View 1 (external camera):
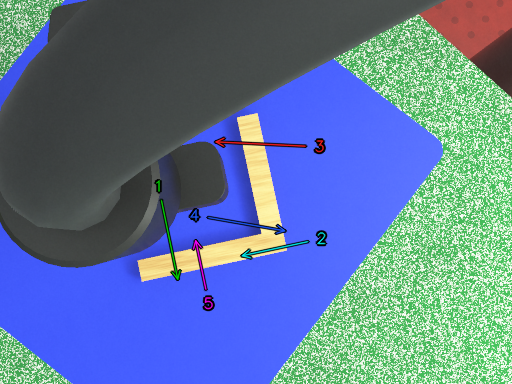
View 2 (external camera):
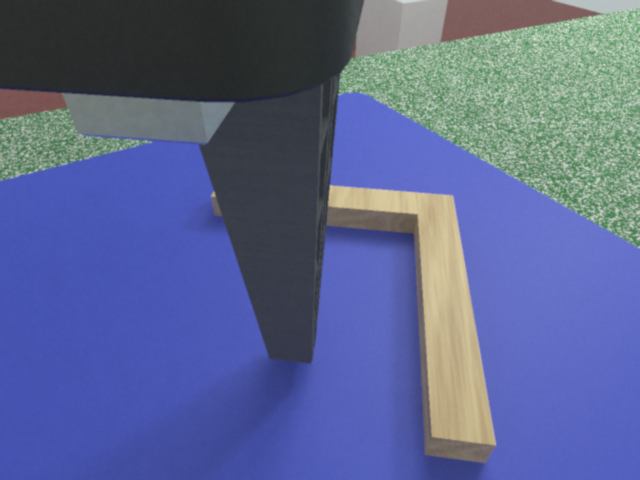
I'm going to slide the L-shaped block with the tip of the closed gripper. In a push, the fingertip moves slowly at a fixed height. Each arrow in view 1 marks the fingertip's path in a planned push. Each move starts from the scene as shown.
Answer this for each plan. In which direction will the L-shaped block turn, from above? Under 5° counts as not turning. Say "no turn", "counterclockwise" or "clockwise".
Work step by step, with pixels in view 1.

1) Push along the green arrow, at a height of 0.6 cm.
Center of mass: [233, 218]
Path: [161, 200] to [177, 279]
Looking along the push, its line passes 5.5 cm right of the center of mass.
Pushing on the right turns it counterclockwise.
Answer: counterclockwise

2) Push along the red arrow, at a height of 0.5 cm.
Center of mass: [233, 218]
Path: [305, 146] to [216, 141]
Looking along the push, its line passes 6.3 cm right of the center of mass.
Pushing on the right turns it counterclockwise.
Answer: counterclockwise
